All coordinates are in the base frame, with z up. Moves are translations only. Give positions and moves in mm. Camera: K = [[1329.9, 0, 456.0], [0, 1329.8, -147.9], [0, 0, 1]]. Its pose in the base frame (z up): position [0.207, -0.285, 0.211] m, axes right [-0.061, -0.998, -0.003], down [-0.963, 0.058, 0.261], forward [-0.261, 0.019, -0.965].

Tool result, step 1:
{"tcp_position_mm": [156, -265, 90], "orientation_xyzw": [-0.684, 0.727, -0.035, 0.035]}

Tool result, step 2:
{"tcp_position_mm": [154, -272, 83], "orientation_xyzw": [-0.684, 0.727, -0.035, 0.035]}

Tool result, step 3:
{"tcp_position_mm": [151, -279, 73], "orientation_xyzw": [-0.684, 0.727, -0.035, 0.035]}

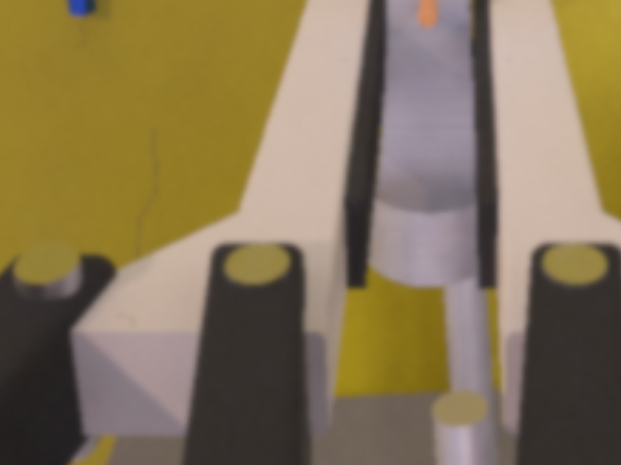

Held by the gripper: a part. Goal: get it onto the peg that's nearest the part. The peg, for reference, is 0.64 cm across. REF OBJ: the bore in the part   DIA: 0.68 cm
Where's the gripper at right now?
[151, -279, 73]
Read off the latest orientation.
[-0.684, 0.727, -0.035, 0.035]
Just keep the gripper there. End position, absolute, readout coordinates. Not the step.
[151, -279, 73]
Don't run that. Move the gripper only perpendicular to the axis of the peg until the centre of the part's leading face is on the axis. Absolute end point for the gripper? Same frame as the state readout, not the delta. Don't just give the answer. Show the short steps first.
Now at [151, -279, 73]
Move by [0, -2, 3]
x: 151 + 0 = 151
y: -279 - 2 = -281
z: 73 + 3 = 76
Final answer: [151, -281, 76]
